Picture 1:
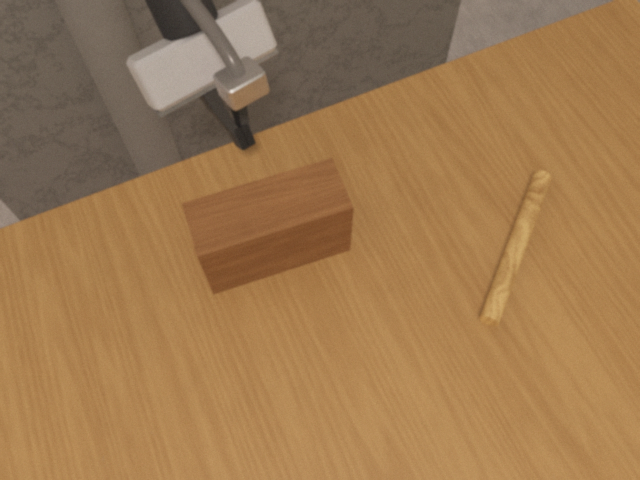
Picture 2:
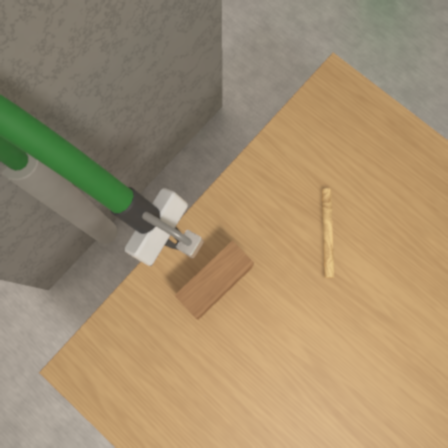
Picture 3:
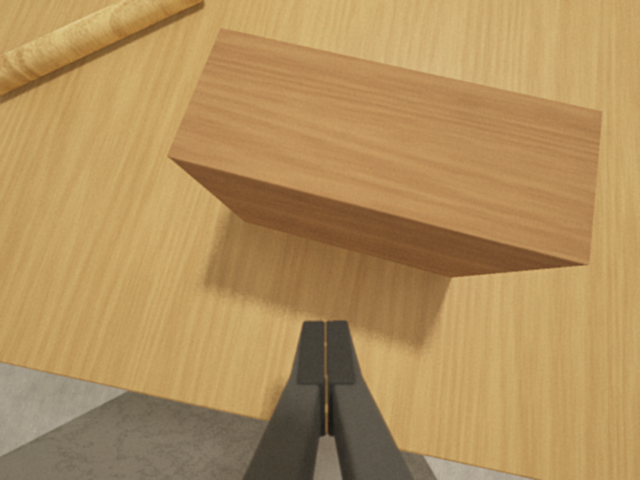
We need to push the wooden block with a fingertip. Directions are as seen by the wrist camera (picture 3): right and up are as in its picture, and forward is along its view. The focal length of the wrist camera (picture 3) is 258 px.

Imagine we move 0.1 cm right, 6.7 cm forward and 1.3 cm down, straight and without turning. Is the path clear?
Yes
